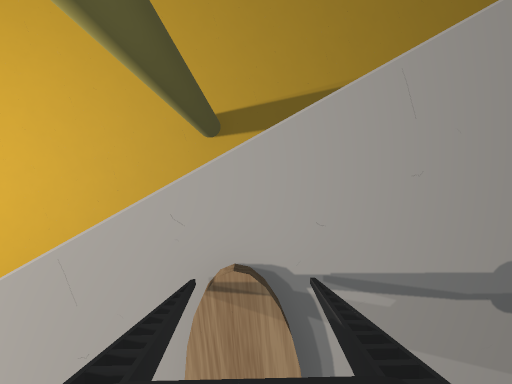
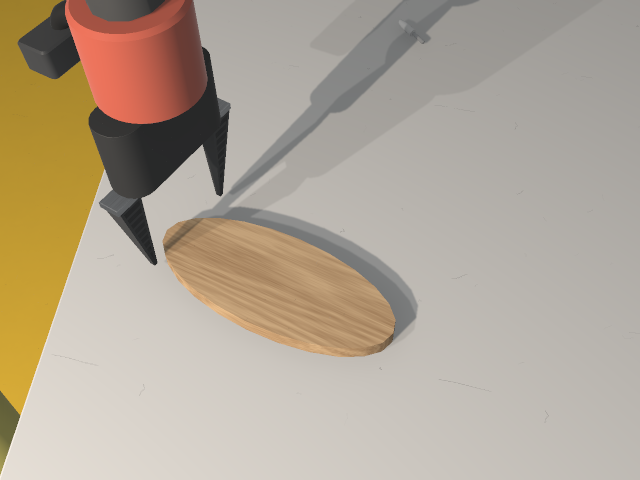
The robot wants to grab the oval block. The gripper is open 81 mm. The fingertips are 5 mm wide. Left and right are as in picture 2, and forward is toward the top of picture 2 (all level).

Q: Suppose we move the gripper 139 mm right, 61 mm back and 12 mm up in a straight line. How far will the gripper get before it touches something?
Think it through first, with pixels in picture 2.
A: Path of the gripper's tip: [187, 227] to [361, 279]
Height above the table: 8 mm to 20 mm
After 13 mm, a finger hits the oval block at [171, 265].
Answer: About 13 mm
